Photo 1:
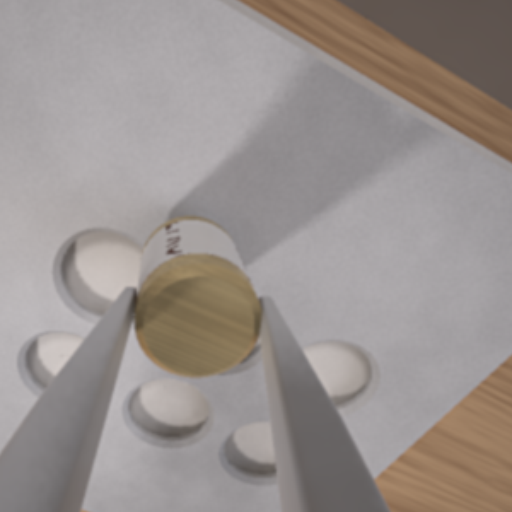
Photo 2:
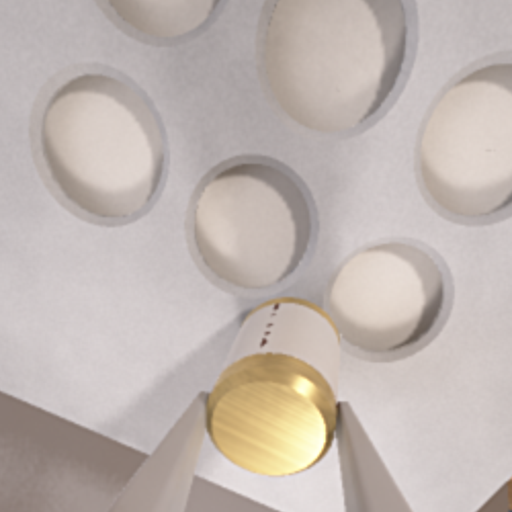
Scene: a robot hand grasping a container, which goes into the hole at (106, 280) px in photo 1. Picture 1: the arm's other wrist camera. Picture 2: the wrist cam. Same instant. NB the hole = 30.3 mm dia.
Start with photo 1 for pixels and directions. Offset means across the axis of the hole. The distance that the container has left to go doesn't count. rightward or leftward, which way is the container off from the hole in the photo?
rightward
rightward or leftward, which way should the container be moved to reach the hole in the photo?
leftward
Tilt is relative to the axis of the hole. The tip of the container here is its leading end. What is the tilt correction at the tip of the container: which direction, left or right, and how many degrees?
Right, 4.2°
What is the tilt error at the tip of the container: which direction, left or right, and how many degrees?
Left, 4.2°
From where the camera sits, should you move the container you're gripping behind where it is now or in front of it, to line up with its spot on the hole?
Behind
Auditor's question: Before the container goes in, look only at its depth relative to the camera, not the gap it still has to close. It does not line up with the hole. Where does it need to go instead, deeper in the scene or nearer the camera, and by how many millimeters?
Deeper in the scene, 16.6 mm
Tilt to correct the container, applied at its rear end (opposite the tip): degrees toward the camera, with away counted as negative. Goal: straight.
-5.8°
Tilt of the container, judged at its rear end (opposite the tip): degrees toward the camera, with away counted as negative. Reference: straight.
5.8°
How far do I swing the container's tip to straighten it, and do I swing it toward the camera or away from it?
5.8°, toward the camera
